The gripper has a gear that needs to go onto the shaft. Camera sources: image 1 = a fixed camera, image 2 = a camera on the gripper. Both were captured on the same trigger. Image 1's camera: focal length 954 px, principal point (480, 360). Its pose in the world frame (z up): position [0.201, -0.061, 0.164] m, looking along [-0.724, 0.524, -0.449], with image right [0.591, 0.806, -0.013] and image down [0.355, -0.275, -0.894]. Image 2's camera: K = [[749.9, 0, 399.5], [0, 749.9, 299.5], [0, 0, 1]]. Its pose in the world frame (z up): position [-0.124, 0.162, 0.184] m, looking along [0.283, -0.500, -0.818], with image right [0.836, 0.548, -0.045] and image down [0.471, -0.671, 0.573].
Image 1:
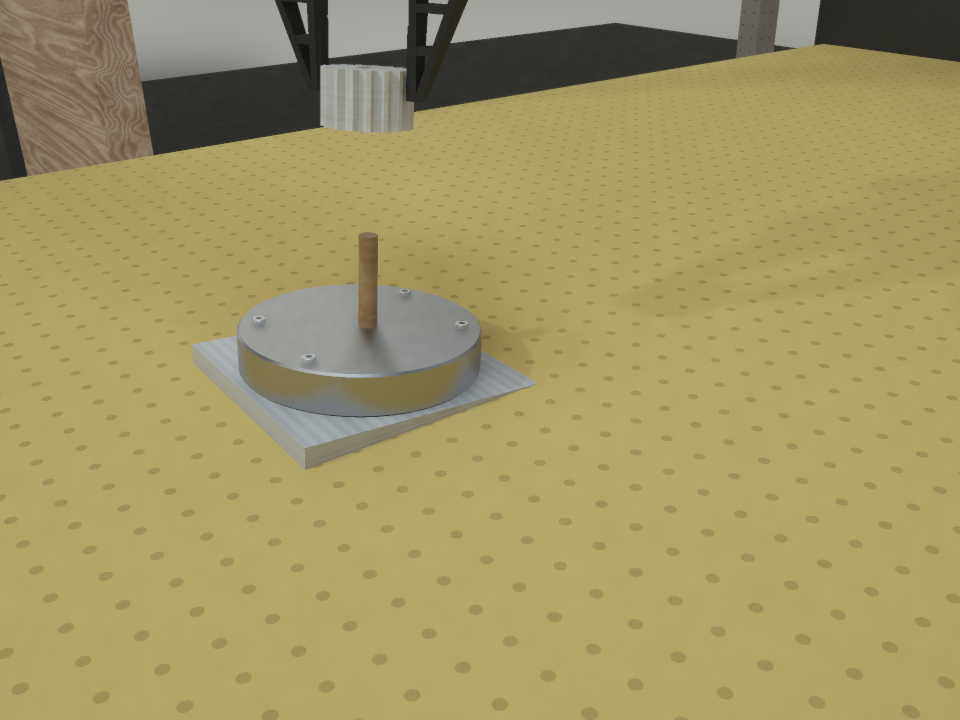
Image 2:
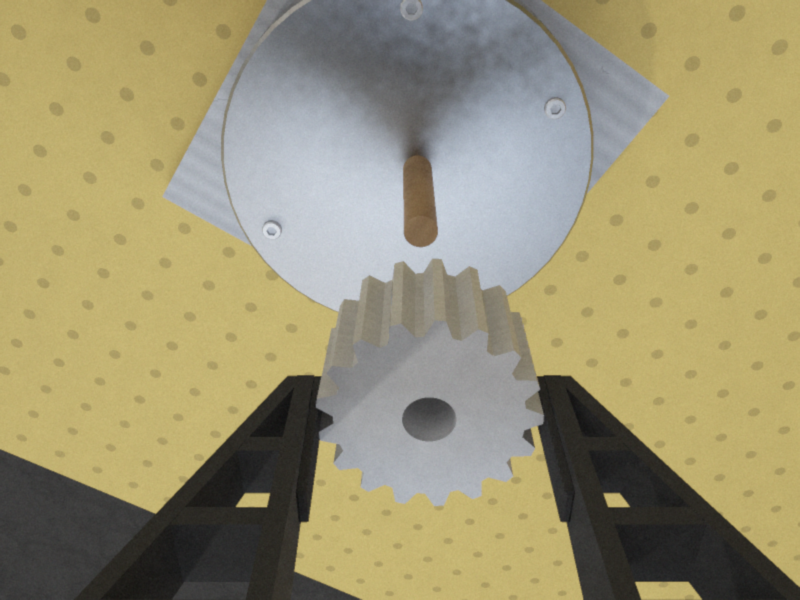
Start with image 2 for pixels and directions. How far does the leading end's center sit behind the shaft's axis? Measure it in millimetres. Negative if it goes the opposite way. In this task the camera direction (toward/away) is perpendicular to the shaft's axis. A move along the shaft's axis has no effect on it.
1.8
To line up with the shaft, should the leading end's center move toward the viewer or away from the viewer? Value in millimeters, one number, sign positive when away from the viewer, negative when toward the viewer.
-1.8
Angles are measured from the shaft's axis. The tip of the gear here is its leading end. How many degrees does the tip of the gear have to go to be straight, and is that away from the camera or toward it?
3°, toward the camera
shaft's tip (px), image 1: (368, 235)
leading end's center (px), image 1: (367, 126)
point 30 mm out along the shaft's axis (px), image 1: (368, 150)
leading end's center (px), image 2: (427, 347)
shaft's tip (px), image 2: (420, 231)
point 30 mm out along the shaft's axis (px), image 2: (425, 310)
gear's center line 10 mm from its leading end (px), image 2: (428, 382)
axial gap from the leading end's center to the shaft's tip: 38.4 mm
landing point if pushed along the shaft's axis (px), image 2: (421, 239)
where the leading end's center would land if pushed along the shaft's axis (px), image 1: (366, 236)
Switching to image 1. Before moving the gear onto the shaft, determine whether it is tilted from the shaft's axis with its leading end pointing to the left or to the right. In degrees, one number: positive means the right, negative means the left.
0
